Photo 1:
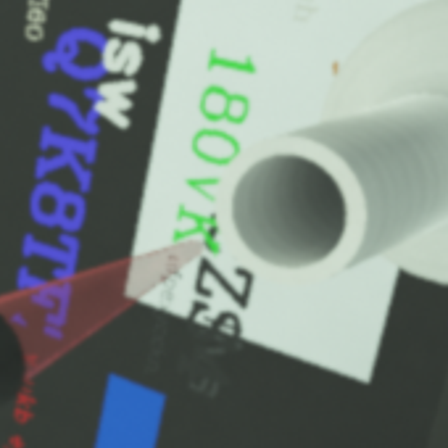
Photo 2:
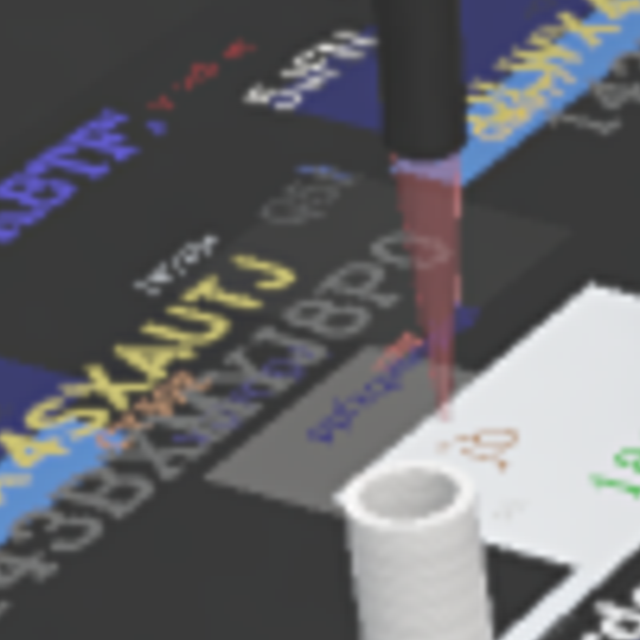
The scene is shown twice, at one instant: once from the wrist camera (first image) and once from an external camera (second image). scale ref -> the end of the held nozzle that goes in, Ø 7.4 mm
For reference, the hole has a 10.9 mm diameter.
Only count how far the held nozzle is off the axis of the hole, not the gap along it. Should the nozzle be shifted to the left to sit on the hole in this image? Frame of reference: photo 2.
Yes
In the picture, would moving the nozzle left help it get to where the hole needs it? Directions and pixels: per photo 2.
Yes
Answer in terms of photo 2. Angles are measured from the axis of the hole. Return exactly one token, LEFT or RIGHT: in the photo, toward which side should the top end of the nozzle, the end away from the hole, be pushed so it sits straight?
LEFT
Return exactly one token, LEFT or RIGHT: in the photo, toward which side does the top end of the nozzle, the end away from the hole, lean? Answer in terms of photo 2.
RIGHT
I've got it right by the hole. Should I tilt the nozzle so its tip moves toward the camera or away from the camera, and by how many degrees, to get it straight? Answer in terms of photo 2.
Tip away from the camera, 3°
